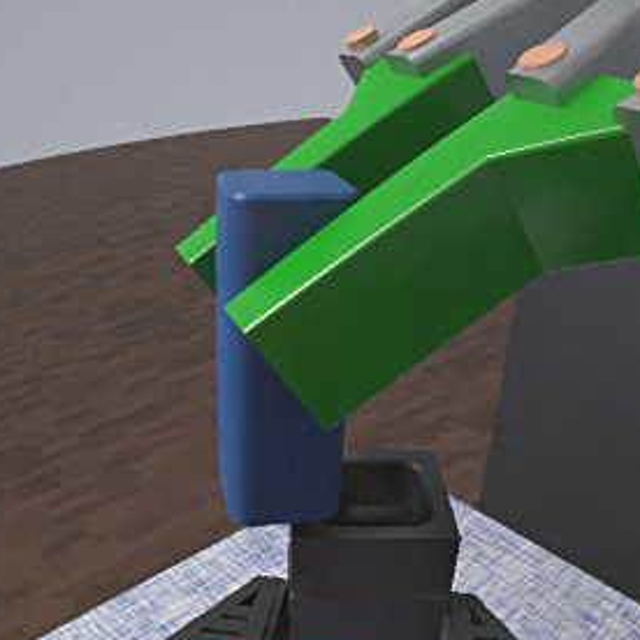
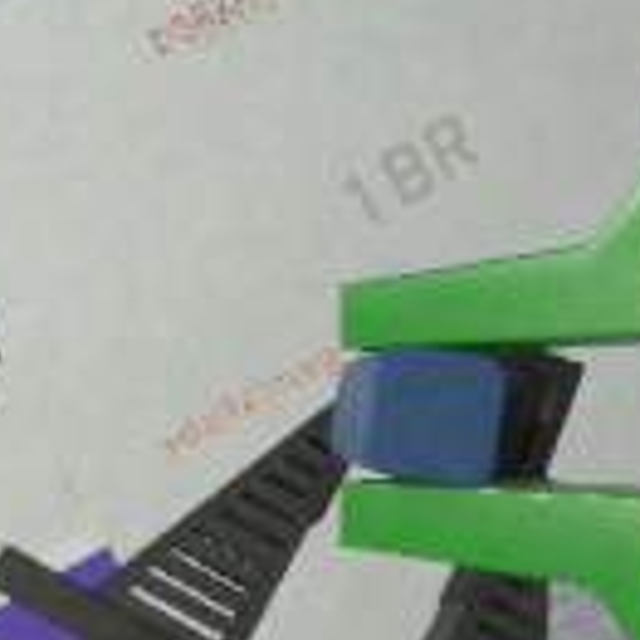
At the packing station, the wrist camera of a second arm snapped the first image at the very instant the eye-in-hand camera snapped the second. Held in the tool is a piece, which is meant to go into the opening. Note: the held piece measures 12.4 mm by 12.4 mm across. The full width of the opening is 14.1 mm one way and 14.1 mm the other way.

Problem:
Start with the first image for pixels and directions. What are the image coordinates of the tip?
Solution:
[277, 494]
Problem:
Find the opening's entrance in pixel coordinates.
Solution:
[370, 490]
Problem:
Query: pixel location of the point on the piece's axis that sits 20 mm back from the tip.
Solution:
[281, 334]
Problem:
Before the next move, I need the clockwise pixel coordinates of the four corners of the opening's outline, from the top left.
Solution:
[310, 458], [418, 460], [435, 524], [314, 523]
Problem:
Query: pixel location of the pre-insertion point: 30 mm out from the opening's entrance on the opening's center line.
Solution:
[391, 253]
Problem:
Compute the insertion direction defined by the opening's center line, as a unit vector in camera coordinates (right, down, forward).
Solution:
[-0.06, 0.84, 0.53]
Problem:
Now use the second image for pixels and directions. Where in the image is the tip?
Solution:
[385, 414]
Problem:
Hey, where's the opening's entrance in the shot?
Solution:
[483, 412]
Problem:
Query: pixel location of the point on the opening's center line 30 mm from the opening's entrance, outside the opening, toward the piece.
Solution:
[546, 411]
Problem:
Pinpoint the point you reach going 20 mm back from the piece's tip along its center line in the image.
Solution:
[410, 415]
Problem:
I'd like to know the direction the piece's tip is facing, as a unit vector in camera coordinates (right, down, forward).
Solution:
[0.04, 0.00, 1.00]
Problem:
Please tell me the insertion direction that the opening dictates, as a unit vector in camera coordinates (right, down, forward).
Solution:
[0.04, 0.00, 1.00]
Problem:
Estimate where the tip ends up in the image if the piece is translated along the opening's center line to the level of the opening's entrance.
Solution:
[383, 414]
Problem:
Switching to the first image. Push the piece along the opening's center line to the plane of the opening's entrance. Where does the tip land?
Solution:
[277, 510]
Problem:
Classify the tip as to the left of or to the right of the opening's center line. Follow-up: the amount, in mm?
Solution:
left, 10.9 mm
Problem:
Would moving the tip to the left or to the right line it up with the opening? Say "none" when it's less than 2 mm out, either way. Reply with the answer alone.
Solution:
right
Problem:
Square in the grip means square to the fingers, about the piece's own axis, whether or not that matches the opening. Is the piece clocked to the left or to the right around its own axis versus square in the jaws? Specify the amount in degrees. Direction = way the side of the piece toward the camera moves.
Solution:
left, 8.5°
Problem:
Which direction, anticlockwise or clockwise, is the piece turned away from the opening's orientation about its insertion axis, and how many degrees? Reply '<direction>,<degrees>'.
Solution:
anticlockwise,11.4
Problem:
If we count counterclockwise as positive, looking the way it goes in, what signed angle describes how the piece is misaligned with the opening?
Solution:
11.4°
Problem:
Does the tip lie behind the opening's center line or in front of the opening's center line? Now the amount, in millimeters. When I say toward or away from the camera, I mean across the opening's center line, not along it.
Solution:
in front, 5.3 mm
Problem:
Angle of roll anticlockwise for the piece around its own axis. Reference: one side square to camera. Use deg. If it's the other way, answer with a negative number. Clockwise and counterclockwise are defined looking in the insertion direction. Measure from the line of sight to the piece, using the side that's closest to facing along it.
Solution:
11.6
